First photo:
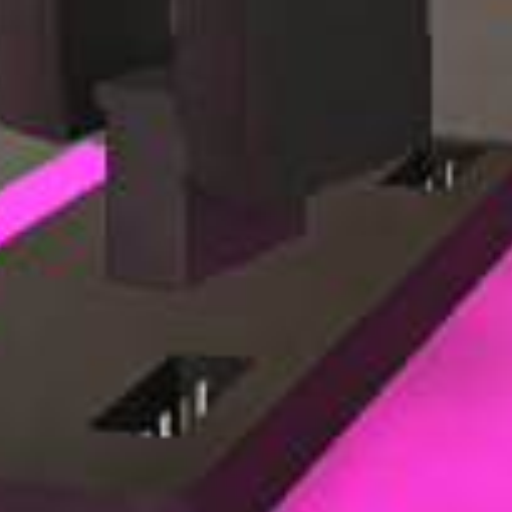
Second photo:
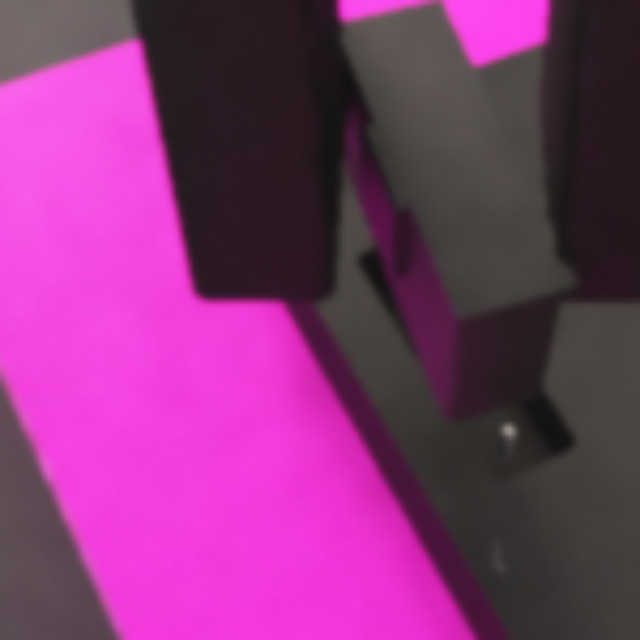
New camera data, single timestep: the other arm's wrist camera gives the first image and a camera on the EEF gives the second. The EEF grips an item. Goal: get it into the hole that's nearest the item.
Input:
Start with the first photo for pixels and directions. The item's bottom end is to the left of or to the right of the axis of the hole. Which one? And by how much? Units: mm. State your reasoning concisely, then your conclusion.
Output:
Leading end at (207, 256), hole at (175, 392)
Gap along the axis ≈ 13.9 mm
Pushed straight in, it lands at (209, 396)
Its miss has a component of 33.8 px right
Scale that way ≈ 10.25 px/mm
Offset = 33.8 / 10.25 = 3.3 mm
Answer: Right, 3.3 mm
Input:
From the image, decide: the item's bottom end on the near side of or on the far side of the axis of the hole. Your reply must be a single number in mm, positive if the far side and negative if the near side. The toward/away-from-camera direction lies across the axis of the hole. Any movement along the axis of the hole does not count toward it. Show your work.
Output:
The first photo: leading end at (207, 256), hole at (175, 392)
The second photo: leading end at (440, 277), hole at (463, 347)
Let g be the gap along the axis, d the offset away from the first photo's camera, and s the offset to the right in the first photo
s ≈ 3.3 mm
In the first photo it looks 12.9 mm out along the axis: 0.96 g + 0.28 d = 12.9
In the second photo it looks -2.9 mm across the axis (right is positive): 0.83 d - 0.56 s = -2.9
Solving: g = 13.8 mm, d = -1.3 mm
Answer: -1.3
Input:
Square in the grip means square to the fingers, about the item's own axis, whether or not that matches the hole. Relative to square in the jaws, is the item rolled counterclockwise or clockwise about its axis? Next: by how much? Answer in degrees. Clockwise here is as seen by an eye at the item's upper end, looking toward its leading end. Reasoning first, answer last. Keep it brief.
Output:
Across its leading end, its midline runs from (168, 249) to (247, 262)
Square in the fingers, that would run from (177, 246) to (238, 265)
So it's rolled about 20° counterclockwise
Answer: Counterclockwise, 20°
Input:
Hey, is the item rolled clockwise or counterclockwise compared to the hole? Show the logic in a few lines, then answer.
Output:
Across its leading end, its midline runs from (168, 249) to (247, 262)
Matched to the hole, that would run from (165, 250) to (250, 261)
So it's rolled about 9° clockwise
Answer: Clockwise
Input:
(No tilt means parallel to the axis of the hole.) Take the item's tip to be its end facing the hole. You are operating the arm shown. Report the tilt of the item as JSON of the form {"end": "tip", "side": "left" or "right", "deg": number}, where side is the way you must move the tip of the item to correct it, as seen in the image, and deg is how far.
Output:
{"end": "tip", "side": "right", "deg": 2}
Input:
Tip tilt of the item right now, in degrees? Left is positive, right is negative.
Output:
+2°
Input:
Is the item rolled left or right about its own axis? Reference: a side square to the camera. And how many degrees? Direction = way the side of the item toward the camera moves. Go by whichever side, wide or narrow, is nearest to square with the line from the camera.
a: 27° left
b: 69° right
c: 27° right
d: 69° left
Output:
a
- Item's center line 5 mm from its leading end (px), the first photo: (209, 204)
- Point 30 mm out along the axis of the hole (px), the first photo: (170, 83)
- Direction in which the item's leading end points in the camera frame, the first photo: [-0.06, 0.91, 0.41]
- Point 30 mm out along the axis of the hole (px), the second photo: (498, 145)
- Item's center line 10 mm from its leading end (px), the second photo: (445, 209)
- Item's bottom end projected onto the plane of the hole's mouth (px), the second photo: (429, 360)
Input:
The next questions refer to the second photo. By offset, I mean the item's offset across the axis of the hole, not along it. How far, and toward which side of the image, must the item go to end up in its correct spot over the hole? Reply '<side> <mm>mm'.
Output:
right 3.0mm
